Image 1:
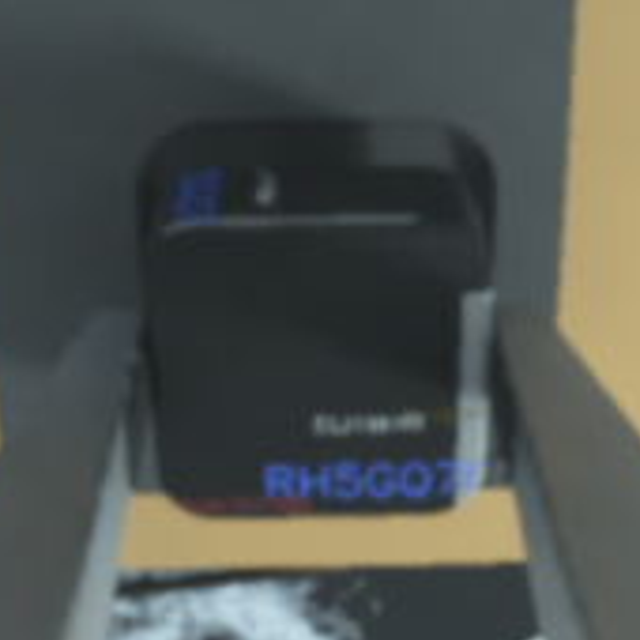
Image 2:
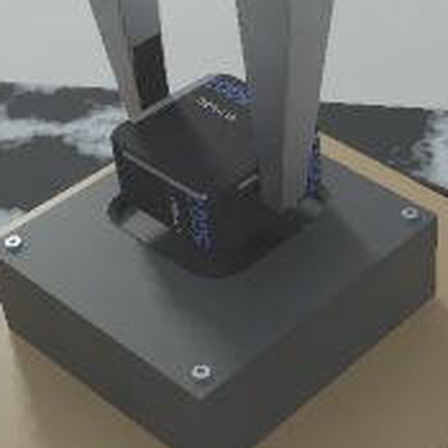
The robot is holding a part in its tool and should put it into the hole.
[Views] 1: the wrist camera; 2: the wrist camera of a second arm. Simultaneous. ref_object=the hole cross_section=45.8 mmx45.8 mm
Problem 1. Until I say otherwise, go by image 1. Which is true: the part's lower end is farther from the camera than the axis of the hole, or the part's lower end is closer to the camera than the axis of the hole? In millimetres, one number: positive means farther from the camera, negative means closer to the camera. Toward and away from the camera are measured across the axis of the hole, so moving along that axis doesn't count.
1.3
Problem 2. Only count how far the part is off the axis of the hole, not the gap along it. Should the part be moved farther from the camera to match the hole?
No
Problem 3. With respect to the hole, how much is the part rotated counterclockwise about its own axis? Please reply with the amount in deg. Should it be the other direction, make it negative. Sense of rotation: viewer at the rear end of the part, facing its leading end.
0
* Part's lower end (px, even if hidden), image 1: (317, 309)
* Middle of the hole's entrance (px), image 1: (317, 285)
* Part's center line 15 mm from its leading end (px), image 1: (318, 362)
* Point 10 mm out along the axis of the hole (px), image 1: (318, 318)
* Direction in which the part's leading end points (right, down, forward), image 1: [-0.04, -0.45, 0.89]
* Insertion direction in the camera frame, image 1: [-0.03, -0.45, 0.89]
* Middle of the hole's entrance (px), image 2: (220, 203)
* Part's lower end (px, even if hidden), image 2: (222, 188)
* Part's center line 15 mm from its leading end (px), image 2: (217, 144)
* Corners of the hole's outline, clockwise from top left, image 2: (101, 210), (223, 135), (337, 197), (217, 283)
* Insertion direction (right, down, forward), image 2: [-0.01, 0.76, 0.65]
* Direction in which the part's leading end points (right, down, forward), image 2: [-0.01, 0.76, 0.65]
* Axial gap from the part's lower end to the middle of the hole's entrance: 4.8 mm
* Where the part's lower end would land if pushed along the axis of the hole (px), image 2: (224, 201)
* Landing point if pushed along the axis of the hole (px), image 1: (317, 294)
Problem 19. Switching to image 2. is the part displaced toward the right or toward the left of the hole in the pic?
toward the right
